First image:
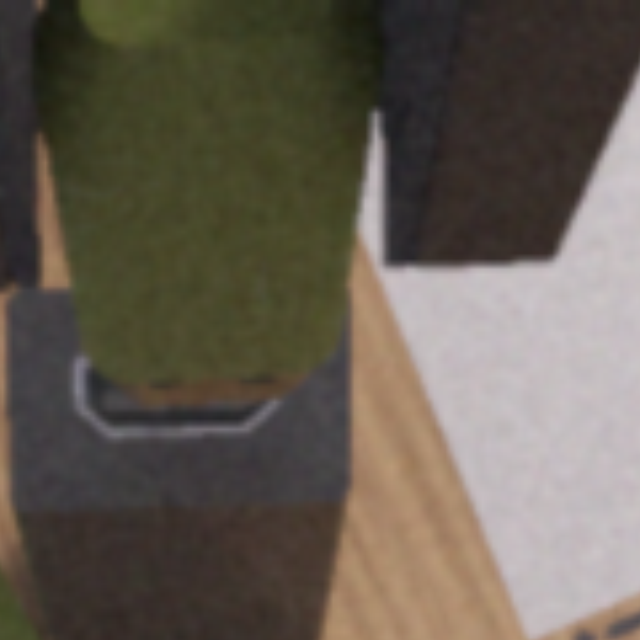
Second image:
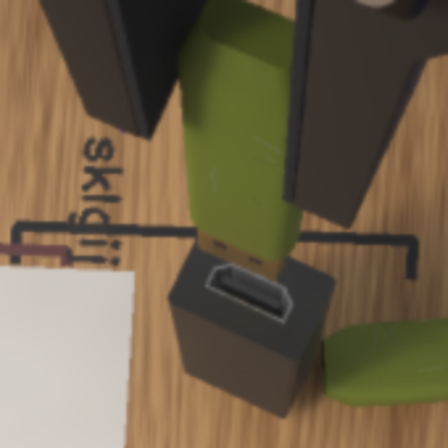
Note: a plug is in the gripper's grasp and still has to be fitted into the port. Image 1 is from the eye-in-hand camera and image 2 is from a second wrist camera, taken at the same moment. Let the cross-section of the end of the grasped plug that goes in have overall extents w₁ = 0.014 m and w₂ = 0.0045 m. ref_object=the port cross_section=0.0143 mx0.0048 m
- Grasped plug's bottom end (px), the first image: (211, 371)
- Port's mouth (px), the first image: (178, 394)
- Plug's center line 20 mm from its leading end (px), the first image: (209, 239)
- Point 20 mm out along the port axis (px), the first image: (170, 259)
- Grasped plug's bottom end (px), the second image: (242, 254)
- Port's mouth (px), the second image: (251, 290)
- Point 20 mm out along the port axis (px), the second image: (253, 232)
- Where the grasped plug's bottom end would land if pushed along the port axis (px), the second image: (242, 275)
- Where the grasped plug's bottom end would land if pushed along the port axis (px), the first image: (211, 417)
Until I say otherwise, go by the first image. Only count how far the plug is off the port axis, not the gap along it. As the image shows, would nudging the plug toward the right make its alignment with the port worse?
Yes
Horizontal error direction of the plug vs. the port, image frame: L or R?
R
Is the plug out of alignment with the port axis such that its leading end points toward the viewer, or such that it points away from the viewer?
Away
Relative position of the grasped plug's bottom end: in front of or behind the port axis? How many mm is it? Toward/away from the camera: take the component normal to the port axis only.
1.8 mm in front
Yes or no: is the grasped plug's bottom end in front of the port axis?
Yes
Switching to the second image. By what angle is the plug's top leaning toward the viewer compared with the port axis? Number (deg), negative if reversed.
-3
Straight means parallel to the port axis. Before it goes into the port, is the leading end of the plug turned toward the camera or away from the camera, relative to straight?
toward
